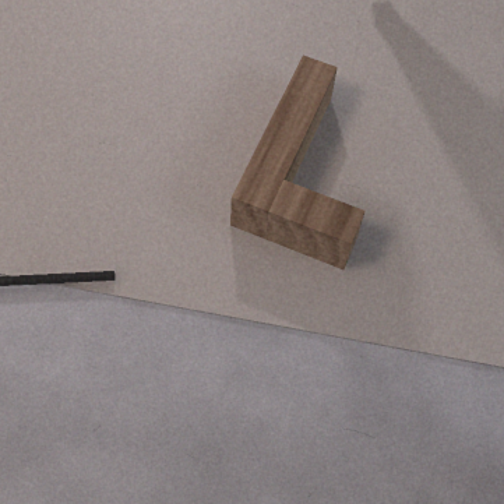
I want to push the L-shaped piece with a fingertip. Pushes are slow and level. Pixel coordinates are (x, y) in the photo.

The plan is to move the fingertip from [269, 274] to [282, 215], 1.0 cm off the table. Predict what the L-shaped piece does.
It slides along with almost no turn.
